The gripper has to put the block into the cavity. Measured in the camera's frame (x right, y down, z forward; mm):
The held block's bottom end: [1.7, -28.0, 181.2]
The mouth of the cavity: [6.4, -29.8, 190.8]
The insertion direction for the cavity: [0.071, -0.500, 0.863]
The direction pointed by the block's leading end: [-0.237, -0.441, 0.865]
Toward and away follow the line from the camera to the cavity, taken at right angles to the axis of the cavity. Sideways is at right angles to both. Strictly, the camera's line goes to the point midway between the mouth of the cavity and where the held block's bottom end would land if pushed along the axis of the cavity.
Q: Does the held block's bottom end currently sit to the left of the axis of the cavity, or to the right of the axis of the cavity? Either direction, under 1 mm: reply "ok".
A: left

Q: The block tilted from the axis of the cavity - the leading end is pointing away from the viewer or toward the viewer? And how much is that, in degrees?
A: away, 5.4 degrees

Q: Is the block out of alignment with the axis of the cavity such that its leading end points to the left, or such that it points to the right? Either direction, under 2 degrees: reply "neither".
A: left

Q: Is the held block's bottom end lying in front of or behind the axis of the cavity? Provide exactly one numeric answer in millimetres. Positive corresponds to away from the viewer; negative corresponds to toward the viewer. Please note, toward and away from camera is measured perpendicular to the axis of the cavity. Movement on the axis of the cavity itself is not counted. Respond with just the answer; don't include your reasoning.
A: -2.7
